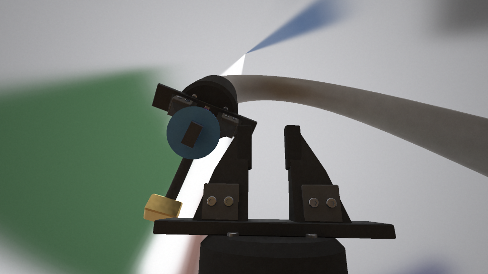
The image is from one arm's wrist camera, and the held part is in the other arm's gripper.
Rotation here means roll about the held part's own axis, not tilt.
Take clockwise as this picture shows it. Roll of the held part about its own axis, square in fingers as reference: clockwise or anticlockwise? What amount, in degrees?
clockwise, 5°
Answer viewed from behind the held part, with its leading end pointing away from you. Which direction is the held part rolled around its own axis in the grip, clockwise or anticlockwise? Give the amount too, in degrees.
anticlockwise, 5°
